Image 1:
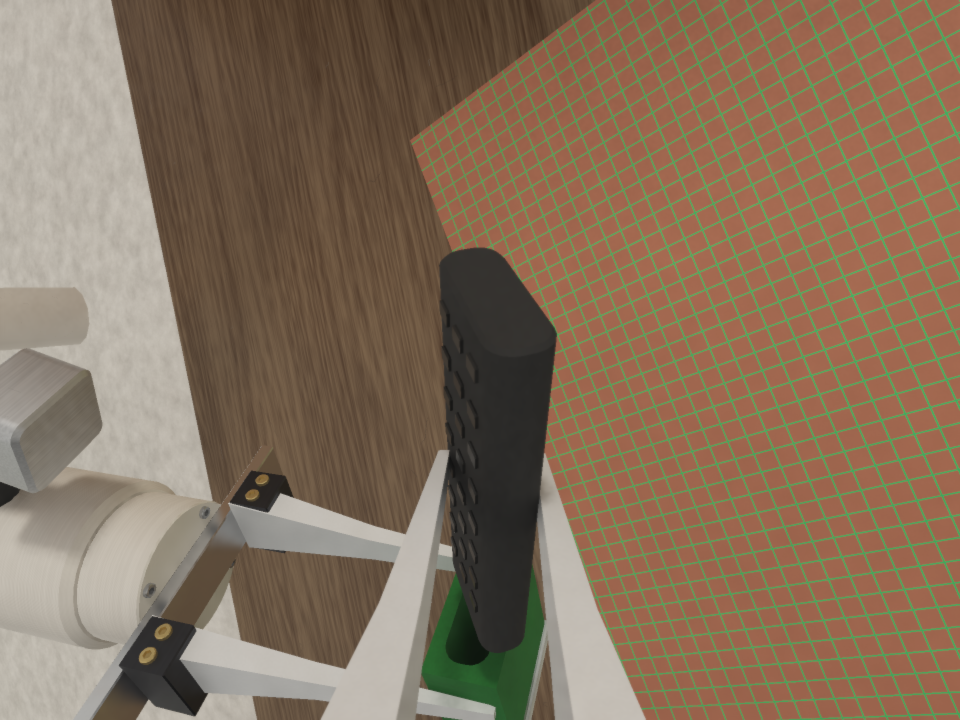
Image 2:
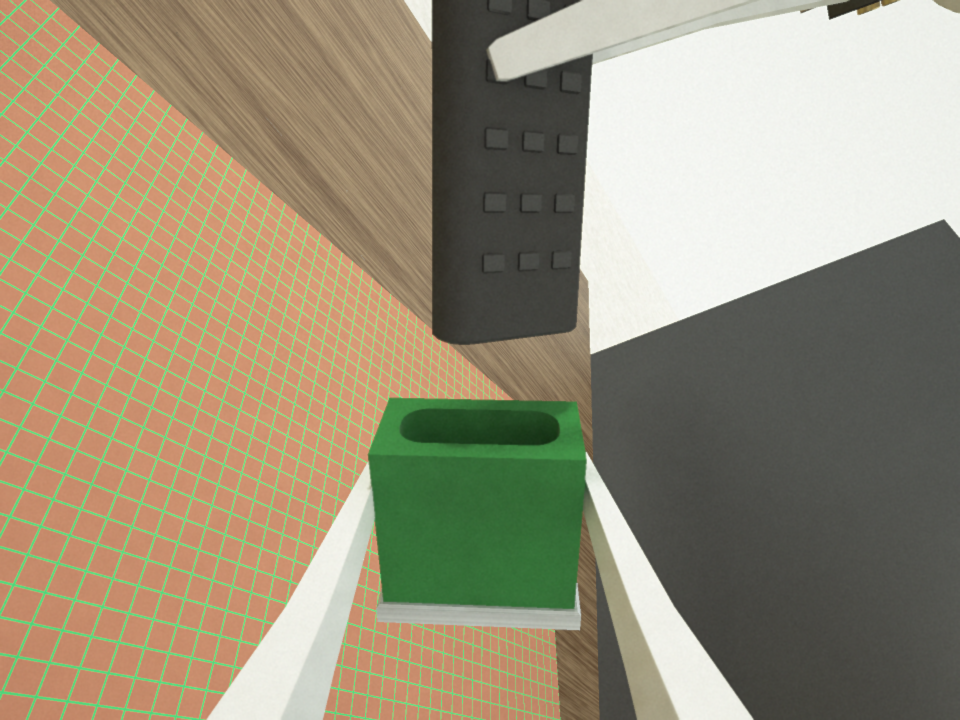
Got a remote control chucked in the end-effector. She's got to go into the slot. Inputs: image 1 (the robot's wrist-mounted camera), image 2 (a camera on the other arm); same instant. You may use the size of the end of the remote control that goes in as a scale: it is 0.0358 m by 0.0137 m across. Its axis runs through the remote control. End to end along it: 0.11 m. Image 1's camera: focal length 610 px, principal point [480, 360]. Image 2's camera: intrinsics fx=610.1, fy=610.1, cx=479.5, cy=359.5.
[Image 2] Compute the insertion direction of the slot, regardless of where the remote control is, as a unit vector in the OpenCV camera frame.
[0.01, 0.90, 0.44]

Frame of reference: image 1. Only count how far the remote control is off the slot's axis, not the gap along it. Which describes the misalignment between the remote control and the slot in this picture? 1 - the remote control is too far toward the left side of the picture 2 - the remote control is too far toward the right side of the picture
2

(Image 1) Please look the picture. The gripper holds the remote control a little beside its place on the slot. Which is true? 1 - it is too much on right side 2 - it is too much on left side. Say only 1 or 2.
1

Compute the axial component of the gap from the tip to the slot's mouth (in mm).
20.0

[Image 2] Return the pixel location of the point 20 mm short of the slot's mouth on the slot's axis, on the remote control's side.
[478, 347]

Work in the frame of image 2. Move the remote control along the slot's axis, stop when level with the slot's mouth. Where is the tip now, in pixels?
[505, 408]

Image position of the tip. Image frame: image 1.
[487, 595]

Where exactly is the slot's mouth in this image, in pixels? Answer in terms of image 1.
[479, 610]

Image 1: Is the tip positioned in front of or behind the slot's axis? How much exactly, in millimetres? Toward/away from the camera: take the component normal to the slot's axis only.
9.3 mm in front

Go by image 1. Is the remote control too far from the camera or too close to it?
Too close to the camera, by 9.3 mm.

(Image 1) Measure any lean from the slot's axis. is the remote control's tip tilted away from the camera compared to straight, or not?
yes

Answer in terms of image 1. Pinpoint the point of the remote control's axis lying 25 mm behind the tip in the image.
[488, 549]

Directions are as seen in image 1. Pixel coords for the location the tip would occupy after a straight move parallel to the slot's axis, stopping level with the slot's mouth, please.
[497, 631]

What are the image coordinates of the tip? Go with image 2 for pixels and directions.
[506, 333]

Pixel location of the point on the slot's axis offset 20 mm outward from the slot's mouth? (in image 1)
[467, 574]

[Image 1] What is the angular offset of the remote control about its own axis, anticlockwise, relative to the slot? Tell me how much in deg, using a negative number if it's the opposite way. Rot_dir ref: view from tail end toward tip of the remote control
35

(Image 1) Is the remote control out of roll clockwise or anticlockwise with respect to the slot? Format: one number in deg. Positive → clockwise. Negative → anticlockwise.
-35

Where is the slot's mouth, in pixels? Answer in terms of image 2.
[479, 426]

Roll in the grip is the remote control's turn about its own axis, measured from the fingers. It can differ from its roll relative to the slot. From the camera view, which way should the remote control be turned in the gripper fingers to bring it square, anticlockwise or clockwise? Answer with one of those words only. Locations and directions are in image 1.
clockwise

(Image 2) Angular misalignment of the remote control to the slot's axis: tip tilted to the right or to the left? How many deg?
1° left
